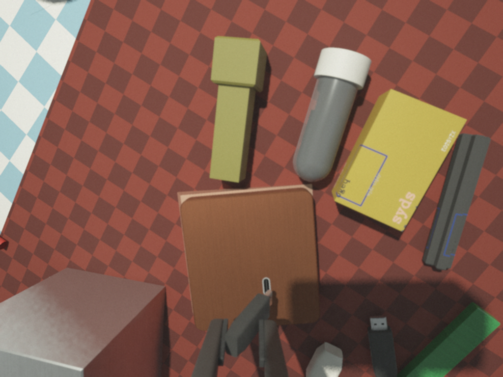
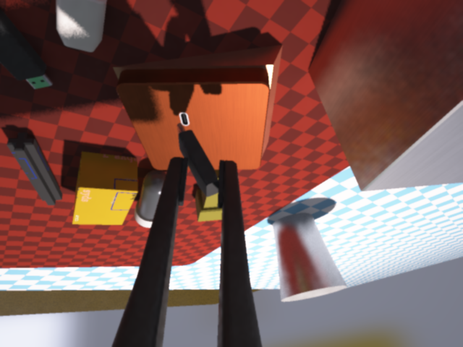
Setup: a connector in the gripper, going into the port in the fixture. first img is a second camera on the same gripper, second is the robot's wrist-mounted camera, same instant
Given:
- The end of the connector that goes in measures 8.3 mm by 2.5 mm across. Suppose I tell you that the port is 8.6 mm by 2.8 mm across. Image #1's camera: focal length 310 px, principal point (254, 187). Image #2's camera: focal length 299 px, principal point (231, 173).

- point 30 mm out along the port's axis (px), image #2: (178, 173)
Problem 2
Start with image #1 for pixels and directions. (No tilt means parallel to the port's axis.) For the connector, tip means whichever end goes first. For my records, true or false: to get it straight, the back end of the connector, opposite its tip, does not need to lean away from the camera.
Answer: True
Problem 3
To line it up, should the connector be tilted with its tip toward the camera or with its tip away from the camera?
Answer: Tilt it 4° with its tip away from the camera.
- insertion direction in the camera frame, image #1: [0.01, -0.15, 0.99]
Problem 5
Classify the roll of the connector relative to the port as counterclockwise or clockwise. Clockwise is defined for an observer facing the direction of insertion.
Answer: clockwise
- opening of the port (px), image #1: (266, 286)
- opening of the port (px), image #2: (184, 119)
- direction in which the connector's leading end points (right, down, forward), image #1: [0.46, -0.22, 0.86]
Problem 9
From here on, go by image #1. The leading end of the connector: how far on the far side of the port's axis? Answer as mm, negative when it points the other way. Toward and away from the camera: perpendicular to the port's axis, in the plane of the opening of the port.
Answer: 2
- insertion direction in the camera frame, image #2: [0.00, -0.87, 0.50]
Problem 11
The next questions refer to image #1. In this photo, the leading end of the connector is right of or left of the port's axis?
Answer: right
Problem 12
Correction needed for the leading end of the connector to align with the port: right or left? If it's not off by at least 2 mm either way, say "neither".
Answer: neither
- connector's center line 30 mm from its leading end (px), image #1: (239, 335)
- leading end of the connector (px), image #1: (269, 296)
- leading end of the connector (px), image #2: (179, 129)
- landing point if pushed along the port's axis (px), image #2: (181, 116)
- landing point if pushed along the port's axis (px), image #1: (269, 289)
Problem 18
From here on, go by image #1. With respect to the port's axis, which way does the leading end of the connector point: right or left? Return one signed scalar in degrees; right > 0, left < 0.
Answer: 27
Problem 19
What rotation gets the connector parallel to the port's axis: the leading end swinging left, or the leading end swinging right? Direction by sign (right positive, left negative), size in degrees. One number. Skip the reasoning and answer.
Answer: -27
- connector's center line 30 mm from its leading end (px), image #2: (206, 177)
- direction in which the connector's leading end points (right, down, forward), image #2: [-0.45, -0.74, 0.49]
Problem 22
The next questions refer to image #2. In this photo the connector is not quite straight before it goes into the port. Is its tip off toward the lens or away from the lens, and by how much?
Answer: Away from the lens, 10°
